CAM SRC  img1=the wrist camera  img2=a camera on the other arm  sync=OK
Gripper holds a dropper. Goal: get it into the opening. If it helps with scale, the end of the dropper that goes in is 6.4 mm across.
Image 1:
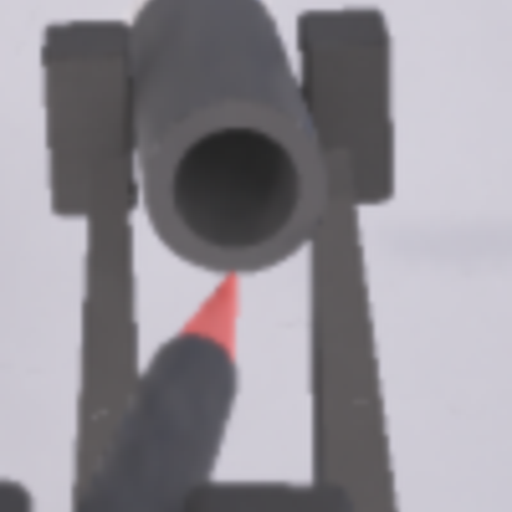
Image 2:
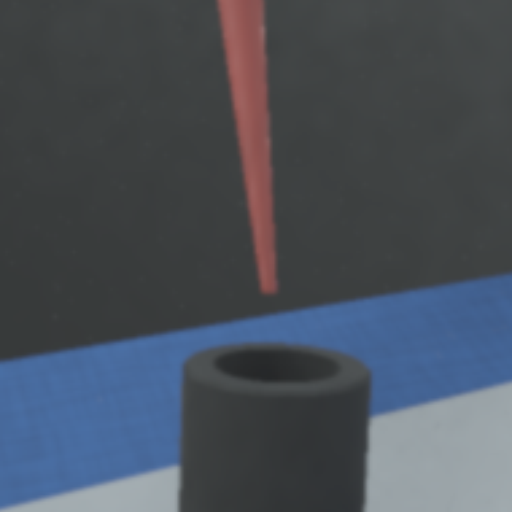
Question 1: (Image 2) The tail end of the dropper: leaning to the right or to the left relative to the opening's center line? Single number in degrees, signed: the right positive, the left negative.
-7.8
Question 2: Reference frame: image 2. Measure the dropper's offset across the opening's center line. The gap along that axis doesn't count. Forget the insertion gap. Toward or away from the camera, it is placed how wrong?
Too much toward the camera
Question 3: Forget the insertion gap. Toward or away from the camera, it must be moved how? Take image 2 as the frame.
Away from the camera
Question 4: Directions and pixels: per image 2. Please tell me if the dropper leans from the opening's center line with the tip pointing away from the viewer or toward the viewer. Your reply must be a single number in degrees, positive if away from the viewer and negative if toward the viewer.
-12.2
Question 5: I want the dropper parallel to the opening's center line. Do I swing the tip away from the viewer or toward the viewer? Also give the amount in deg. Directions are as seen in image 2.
away, 12.2°
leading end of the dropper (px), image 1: [231, 279]
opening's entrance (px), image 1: [235, 188]
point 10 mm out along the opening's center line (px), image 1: [243, 221]
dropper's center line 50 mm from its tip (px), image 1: [194, 375]
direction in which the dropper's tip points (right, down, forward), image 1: [0.13, -0.02, 0.99]
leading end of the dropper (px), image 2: [269, 292]
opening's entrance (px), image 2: [276, 365]
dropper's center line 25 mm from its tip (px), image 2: [243, 32]
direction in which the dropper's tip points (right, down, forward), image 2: [0.10, 0.99, -0.05]
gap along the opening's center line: 9 mm
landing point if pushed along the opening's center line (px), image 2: [266, 382]
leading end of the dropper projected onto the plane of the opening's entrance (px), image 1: [225, 248]
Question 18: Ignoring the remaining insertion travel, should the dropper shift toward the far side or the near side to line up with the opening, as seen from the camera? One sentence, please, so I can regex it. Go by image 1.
It should shift toward the near side.
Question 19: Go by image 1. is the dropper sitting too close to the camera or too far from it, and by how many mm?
too far from the camera, 6 mm
